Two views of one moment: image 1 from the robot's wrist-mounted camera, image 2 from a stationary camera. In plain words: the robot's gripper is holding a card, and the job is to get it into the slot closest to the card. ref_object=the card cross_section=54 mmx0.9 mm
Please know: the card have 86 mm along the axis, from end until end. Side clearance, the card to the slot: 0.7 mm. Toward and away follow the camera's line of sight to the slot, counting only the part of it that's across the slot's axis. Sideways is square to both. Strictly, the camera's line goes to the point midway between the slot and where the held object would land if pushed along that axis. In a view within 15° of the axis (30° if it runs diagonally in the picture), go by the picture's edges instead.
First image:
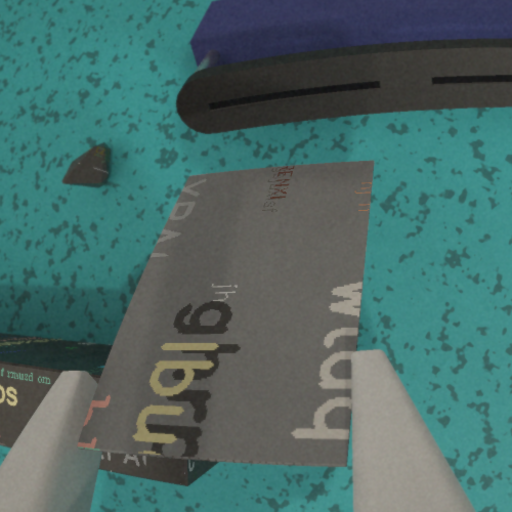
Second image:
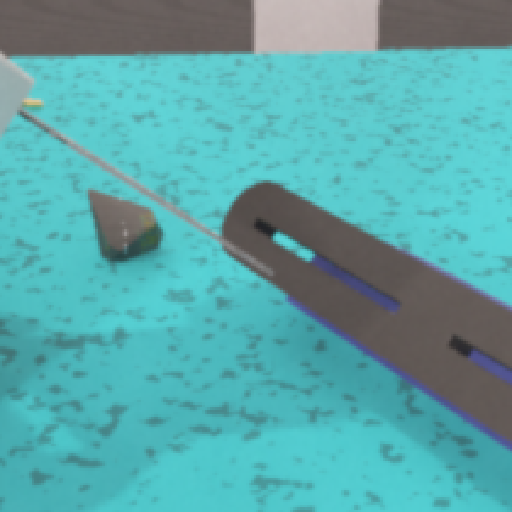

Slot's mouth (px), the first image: (291, 94)
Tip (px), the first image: (277, 167)
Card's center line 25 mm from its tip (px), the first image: (258, 225)
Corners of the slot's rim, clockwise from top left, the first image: (208, 104), (379, 81), (379, 88), (210, 110)
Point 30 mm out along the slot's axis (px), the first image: (277, 143)
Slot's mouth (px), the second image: (320, 262)
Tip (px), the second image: (207, 230)
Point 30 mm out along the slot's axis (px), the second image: (232, 203)
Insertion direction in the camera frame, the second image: [0.65, 0.43, 0.62]
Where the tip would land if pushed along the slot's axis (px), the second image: (298, 287)
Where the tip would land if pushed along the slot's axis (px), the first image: (291, 115)

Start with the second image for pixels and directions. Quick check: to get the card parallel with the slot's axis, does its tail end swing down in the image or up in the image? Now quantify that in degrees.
0°

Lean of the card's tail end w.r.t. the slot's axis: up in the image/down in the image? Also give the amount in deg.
0°

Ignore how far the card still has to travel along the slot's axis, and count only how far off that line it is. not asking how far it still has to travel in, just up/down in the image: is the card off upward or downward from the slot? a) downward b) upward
a

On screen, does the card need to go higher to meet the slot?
Yes

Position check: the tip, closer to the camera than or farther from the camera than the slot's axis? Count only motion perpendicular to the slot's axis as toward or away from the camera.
Farther

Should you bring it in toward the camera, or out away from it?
In toward the camera

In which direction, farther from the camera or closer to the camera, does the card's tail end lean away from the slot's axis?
Farther

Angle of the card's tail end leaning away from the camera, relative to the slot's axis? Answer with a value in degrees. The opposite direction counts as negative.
+3

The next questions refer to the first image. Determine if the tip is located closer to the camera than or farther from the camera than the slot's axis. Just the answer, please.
Farther

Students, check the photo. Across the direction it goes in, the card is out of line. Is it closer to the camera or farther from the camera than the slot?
Farther
